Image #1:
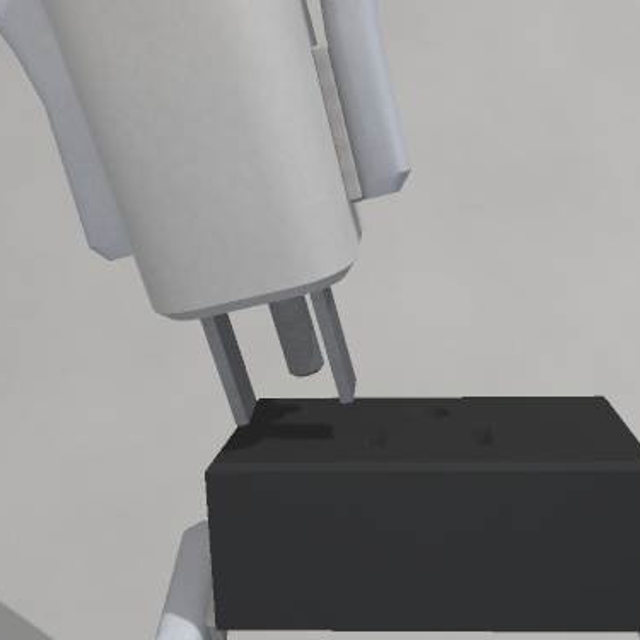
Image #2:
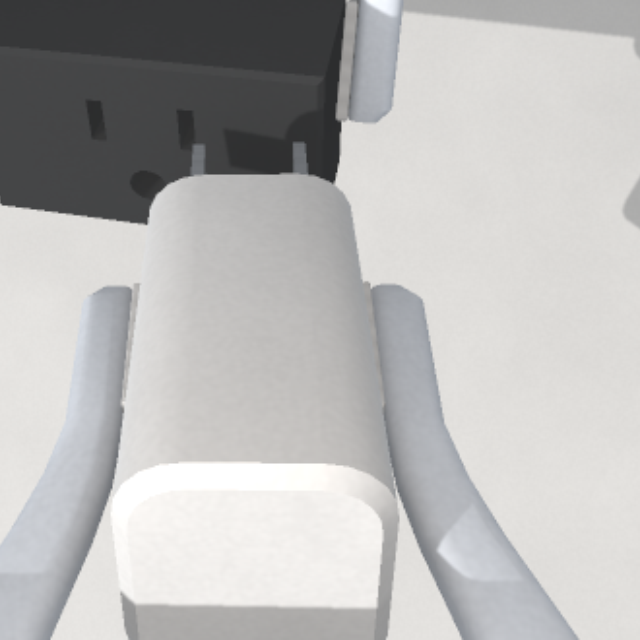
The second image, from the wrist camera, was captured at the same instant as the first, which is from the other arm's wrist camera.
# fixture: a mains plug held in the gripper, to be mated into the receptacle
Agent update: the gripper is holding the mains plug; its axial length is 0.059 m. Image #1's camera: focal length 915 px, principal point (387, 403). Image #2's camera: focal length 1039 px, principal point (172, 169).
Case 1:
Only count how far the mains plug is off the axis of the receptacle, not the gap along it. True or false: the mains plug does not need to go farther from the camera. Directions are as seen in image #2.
False
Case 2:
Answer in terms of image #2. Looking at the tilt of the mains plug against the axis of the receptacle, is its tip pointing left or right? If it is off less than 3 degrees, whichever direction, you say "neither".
left
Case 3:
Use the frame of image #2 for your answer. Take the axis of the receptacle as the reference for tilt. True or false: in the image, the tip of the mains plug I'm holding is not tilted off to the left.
False
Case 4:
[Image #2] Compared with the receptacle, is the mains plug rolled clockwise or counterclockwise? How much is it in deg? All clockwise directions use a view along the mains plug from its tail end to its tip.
0 degrees
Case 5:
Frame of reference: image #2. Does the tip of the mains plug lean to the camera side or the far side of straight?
It leans to the far side, by 13°.
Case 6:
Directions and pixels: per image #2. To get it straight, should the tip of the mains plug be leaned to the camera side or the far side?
Lean it 13° to the camera side.
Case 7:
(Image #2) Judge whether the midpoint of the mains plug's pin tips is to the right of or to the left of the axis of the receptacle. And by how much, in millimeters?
right, 15.2 mm
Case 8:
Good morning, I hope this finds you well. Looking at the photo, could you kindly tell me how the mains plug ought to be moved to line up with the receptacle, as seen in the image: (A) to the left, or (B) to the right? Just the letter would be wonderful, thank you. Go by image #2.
A
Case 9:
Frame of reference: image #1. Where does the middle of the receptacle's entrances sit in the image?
(428, 424)
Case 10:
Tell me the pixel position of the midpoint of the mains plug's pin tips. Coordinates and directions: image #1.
(303, 388)
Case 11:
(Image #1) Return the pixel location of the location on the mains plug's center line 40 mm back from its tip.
(201, 56)
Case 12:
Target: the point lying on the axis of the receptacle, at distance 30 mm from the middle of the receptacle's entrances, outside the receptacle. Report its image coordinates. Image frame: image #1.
(427, 176)
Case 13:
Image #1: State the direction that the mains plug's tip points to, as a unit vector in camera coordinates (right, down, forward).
[0.24, 0.89, 0.39]
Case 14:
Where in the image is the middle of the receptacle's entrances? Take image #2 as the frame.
(144, 154)
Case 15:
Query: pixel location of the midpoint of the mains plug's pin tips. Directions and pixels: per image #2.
(249, 195)
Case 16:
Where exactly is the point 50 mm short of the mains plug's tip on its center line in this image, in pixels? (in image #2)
(253, 500)
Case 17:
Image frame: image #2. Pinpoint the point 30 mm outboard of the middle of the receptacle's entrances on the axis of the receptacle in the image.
(74, 319)
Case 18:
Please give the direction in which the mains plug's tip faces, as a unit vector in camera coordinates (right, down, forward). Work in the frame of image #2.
[0.05, -0.54, 0.84]
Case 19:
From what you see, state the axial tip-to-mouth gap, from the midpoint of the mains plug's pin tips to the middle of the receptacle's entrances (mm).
4.5 mm
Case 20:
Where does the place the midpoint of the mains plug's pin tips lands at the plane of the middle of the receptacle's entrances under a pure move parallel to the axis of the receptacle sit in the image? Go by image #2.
(256, 172)
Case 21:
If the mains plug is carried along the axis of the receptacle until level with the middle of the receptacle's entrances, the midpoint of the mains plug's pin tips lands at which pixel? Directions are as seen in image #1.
(304, 423)
